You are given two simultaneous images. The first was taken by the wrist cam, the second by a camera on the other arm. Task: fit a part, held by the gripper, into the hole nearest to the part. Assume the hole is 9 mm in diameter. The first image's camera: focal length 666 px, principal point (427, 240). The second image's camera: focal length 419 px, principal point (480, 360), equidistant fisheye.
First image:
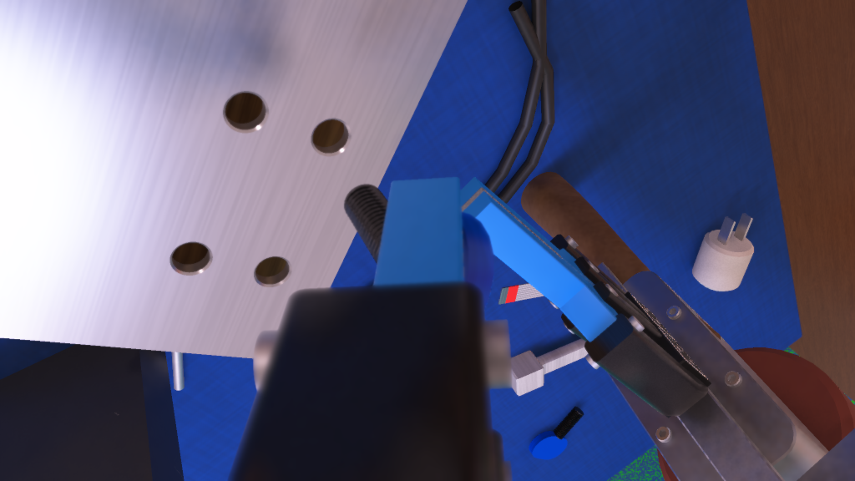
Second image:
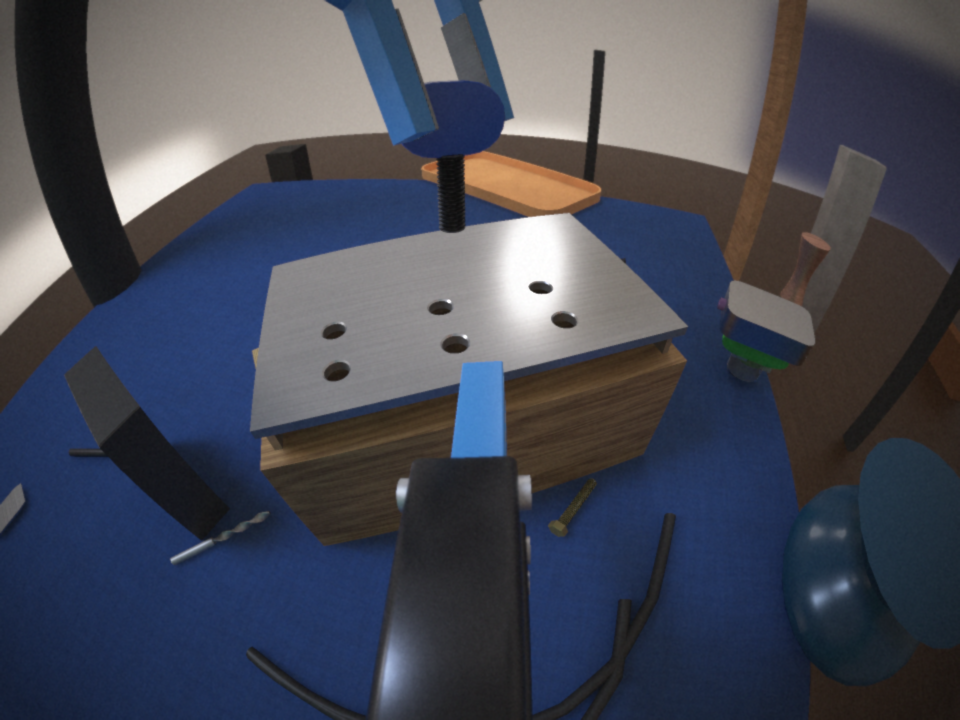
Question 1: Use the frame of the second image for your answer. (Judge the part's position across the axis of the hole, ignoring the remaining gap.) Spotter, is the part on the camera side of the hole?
No
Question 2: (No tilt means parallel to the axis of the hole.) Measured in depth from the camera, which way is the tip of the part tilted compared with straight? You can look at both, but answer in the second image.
Toward the camera
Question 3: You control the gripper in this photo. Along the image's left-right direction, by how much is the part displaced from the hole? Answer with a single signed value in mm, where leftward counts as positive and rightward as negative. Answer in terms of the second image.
-1.5 mm
